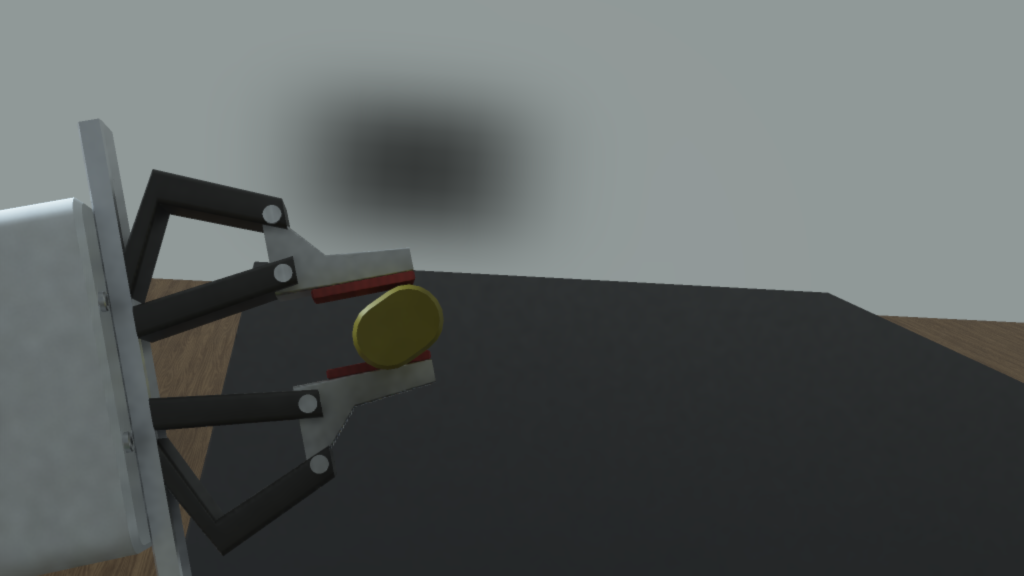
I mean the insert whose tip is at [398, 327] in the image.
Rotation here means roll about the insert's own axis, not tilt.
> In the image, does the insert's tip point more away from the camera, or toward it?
Toward
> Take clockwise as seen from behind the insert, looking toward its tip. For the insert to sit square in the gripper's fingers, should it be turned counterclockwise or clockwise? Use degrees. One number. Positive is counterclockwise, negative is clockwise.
24
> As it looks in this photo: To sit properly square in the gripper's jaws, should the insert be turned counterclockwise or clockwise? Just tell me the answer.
Clockwise
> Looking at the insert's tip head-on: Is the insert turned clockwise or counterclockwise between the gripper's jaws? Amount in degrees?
24 deg counterclockwise
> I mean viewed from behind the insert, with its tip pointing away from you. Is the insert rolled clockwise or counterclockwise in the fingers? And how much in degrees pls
24 deg clockwise
